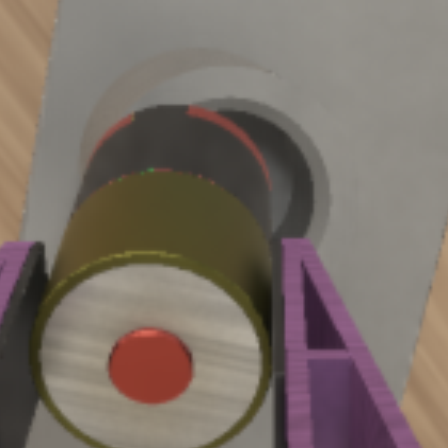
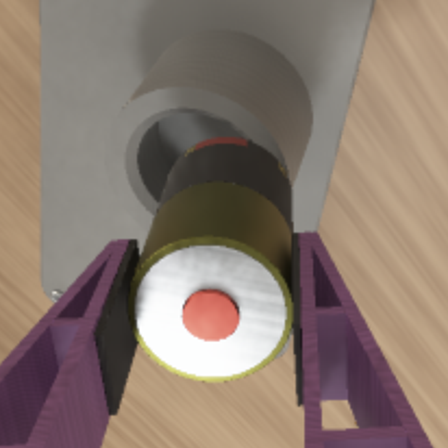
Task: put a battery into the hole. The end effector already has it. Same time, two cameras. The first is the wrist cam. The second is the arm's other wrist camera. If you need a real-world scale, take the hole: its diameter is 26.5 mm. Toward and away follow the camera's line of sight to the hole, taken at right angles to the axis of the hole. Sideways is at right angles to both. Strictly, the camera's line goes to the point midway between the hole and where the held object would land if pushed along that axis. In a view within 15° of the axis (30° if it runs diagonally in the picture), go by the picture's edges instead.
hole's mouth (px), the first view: x=228, y=203
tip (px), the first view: x=178, y=192
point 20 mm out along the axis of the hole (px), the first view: x=253, y=233
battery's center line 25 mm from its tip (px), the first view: x=166, y=266
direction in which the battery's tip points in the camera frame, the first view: [-0.06, -0.49, 0.87]
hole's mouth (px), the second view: x=196, y=176
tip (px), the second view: x=229, y=197
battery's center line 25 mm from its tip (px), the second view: x=221, y=247
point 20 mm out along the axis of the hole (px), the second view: x=169, y=228
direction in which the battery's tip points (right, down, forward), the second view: [-0.06, -0.49, 0.87]
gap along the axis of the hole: 3 mm
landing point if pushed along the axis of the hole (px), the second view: x=233, y=189
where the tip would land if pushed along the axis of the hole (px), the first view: x=175, y=187

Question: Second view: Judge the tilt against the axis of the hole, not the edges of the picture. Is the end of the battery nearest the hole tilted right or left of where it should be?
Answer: left

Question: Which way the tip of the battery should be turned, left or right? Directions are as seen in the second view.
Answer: It should be turned to the right.

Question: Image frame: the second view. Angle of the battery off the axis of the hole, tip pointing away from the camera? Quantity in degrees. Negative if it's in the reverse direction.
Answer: 14

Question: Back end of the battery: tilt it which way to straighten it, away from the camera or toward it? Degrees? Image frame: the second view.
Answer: Away from the camera, 14°

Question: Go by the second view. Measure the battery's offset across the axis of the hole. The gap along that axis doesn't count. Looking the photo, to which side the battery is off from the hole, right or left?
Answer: Right

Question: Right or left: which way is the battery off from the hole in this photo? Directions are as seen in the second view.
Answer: It's off to the right.

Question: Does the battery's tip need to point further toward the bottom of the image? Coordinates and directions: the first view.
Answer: Yes
